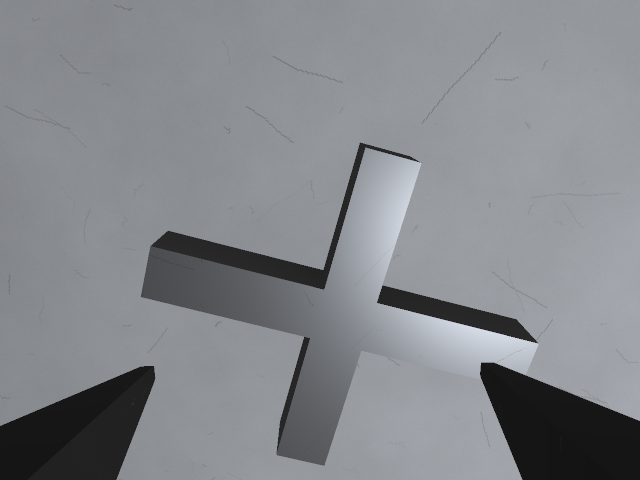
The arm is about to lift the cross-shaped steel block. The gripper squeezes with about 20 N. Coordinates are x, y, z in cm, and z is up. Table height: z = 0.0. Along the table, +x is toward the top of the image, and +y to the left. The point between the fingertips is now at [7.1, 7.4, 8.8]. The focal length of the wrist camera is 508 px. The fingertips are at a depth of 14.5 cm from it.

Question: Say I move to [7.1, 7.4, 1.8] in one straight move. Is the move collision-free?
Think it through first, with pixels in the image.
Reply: Path of the gripper's tip: [317, 370] to [317, 284]
Height above the table: 8.8 cm to 1.8 cm
After 6.4 cm, a finger hits the cross-shaped steel block at [202, 296].
Answer: No.

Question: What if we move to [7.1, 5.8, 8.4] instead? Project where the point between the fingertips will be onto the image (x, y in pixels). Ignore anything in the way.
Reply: [371, 363]

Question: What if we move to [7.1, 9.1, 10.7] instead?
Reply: [252, 410]
